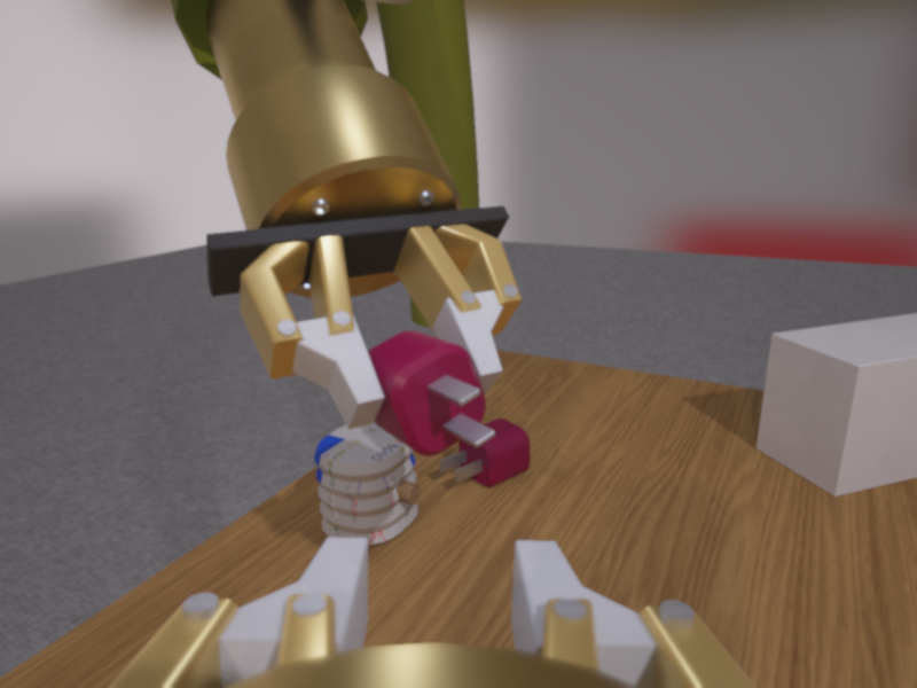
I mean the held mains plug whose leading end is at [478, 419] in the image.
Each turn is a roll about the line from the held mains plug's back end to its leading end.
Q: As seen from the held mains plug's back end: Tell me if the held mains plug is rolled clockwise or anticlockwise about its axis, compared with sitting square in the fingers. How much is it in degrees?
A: Clockwise, 17°
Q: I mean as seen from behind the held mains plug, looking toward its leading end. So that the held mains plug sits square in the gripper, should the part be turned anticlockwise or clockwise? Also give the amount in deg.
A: Anticlockwise, 17°
